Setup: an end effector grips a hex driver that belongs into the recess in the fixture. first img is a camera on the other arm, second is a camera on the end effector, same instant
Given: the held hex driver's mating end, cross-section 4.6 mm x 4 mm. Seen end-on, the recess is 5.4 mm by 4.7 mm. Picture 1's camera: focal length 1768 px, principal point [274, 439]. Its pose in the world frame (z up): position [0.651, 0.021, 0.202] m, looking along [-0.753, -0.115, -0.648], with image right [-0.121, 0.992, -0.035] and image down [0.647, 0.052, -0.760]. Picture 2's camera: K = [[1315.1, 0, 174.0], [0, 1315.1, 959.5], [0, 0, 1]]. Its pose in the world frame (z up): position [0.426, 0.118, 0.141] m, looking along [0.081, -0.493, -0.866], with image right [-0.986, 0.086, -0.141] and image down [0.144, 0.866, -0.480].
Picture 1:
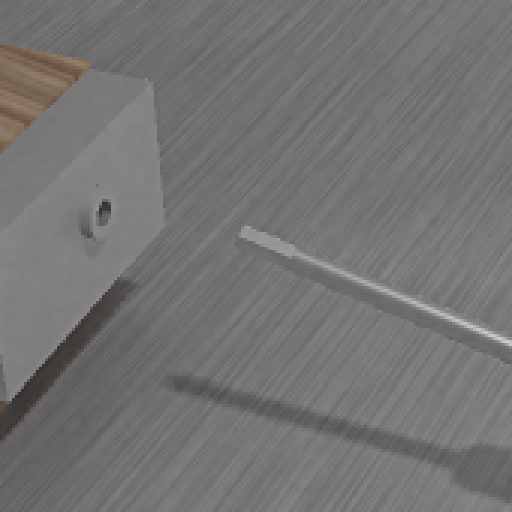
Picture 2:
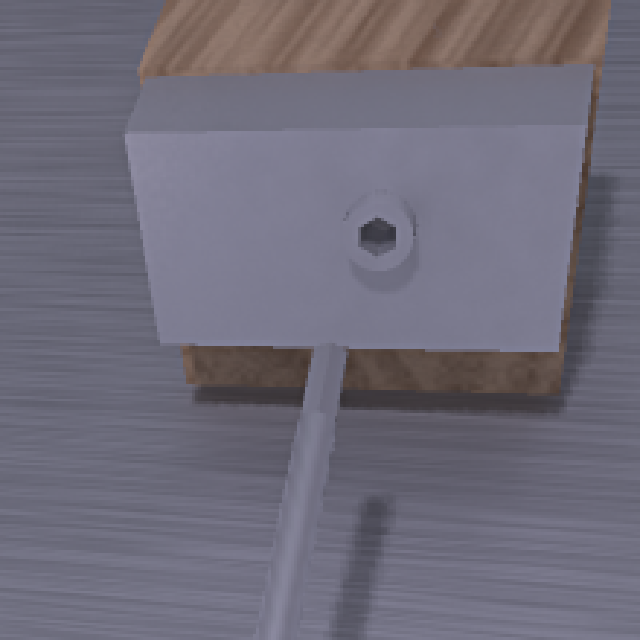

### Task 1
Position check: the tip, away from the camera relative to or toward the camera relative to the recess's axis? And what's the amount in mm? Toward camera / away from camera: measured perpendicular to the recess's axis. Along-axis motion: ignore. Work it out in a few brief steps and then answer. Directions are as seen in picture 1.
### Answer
Picture 1: tip at [240, 235], recess at [104, 213]
Picture 2: tip at [330, 354], recess at [377, 237]
Let g be the gap along the axis, d the offset away from picture 1's camera, and s the offset downward in picture 1
s ≈ -1.4 mm
In picture 1 it looks 22.6 mm out along the axis: 0.89 g + 0.45 d = 22.6
In picture 2 it looks -2.3 mm across the axis (right is positive): 0.91 d - 0.41 s = -2.3
Solving: g = 27.0 mm, d = -3.2 mm
=> Toward, 3.2 mm
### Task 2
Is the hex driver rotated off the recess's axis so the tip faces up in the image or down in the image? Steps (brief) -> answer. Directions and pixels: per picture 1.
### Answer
Tip at [240, 235]
30 mm back along its center line: [404, 305]
If it were straight, that would be at [409, 274]
The difference has a component of 31.1 px down in the image
At about 6.24 px/mm, that's 31.1 / 6.24 = 5.0 mm
Its rear end leans asin(5.0 / 30) = 10° that way, so its tip points up in the image
=> Up
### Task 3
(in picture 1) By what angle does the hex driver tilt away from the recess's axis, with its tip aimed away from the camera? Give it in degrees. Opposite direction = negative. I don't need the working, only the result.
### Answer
-7
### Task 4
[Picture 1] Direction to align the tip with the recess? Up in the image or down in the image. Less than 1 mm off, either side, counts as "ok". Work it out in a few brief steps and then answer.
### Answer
Tip at [240, 235], recess at [104, 213]
Gap along the axis ≈ 26.8 mm
Pushed straight in, it lands at [98, 203]
Its miss has a component of 8.3 px up in the image
Scale that way ≈ 5.86 px/mm
Offset = 8.3 / 5.86 = 1.4 mm
=> Down
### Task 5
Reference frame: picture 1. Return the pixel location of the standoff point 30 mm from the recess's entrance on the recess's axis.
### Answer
[262, 249]
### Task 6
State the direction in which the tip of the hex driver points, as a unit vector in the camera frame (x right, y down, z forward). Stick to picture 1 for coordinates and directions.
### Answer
[-0.89, -0.40, 0.20]
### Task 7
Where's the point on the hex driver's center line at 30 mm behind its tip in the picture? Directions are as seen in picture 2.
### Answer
[288, 574]
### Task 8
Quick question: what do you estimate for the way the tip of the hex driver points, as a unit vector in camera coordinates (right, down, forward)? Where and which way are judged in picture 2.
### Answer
[0.19, -0.95, 0.26]
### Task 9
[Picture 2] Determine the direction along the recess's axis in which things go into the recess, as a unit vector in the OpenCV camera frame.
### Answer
[0.22, -0.87, 0.45]
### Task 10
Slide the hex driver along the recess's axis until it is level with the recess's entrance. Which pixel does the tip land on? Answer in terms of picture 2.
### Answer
[364, 214]
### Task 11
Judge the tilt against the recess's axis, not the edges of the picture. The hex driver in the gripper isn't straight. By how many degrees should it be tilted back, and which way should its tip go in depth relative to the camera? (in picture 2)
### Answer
11°, tip away from the camera
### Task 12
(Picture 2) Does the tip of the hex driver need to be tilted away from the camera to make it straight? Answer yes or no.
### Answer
yes
